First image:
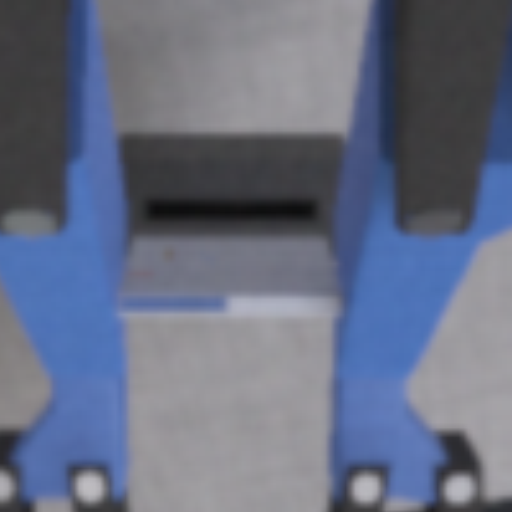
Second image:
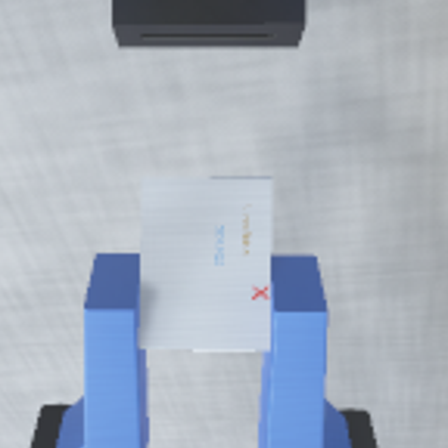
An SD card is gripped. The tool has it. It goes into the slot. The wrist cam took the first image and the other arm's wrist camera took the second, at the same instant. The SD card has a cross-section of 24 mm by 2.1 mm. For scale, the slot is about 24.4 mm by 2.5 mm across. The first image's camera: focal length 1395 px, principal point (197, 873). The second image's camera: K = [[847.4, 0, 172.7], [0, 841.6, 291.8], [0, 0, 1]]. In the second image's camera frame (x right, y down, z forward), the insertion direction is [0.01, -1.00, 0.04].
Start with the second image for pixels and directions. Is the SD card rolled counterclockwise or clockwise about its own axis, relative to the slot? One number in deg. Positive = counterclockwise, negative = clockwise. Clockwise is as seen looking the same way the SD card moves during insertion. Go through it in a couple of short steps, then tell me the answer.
Across its leading end, its midline runs from (142, 177) to (271, 178)
Matched to the slot, that would run from (142, 177) to (271, 178)
So it's rolled about 0°
Answer: 0
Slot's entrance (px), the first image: (230, 210)
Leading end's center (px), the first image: (229, 247)
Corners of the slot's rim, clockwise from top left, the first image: (144, 201), (316, 201), (316, 220), (145, 219)
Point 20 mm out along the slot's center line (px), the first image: (229, 236)
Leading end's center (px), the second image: (206, 178)
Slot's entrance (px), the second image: (208, 36)
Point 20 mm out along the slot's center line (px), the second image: (207, 141)
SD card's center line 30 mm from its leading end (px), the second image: (204, 339)
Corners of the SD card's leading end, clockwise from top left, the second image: (141, 176), (272, 177), (271, 179), (142, 178)
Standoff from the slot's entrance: 26.9 mm
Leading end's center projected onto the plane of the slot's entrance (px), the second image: (208, 36)
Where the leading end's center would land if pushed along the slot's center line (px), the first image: (230, 210)
